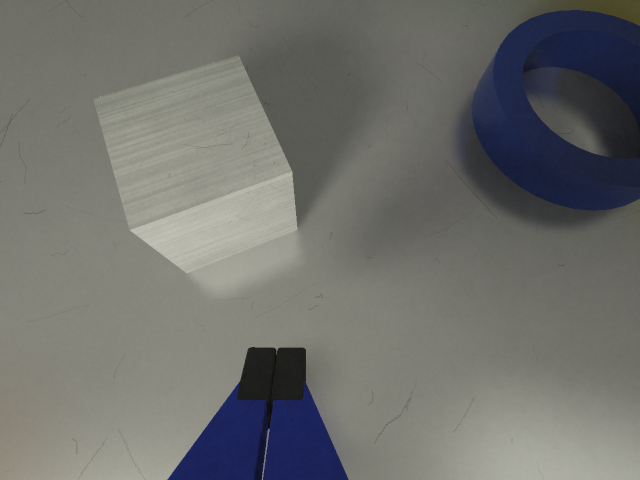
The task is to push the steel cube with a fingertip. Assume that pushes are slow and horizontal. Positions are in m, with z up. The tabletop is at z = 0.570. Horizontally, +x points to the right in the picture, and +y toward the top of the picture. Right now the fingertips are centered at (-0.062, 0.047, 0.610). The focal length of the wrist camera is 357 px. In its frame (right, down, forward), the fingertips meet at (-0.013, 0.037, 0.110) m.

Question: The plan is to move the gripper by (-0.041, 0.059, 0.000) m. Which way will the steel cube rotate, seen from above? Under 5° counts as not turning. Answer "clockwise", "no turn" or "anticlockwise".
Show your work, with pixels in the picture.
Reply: The push goes from (277, 360) to (169, 187).
In the picture, it goes mostly up.
The center of mass is at (210, 174). Projected to the push's height, it's at (201, 156).
The push's line passes left of the center of mass.
Pushing up, left of the center of mass, turns it clockwise.
Answer: clockwise

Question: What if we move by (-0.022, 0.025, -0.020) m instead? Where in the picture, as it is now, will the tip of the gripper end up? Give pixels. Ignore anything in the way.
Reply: (226, 291)

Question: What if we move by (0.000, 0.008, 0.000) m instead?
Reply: (278, 333)
